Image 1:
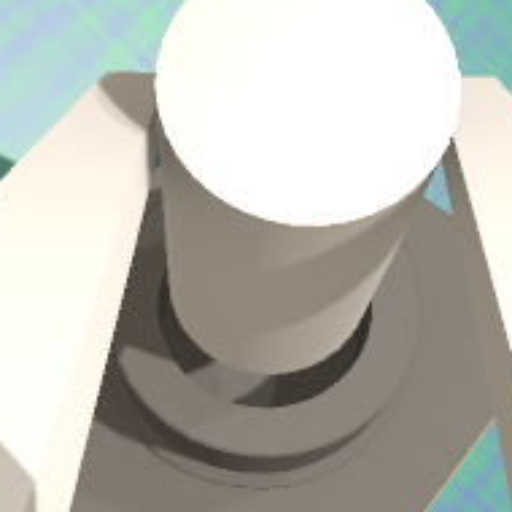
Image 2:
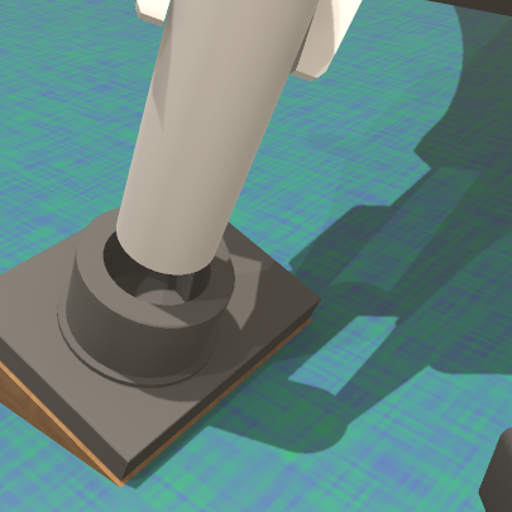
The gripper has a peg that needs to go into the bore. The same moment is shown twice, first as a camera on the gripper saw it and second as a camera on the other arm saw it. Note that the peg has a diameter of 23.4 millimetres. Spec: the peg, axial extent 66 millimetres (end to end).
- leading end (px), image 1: [269, 279]
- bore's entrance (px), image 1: [265, 306]
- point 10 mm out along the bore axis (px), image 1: [269, 288]
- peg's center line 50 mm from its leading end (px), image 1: [296, 146]
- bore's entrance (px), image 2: [157, 261]
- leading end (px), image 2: [167, 235]
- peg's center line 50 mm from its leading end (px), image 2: [232, 34]
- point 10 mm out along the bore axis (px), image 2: [167, 232]
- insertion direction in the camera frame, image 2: [-0.26, 0.58, 0.77]
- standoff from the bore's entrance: 10.1 mm
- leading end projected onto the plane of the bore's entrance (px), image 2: [157, 265]
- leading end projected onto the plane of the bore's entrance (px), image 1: [265, 298]

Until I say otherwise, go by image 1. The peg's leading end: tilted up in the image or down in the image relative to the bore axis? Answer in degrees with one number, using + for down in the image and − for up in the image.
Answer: -0.1

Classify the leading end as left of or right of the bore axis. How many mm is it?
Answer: 0.0 mm
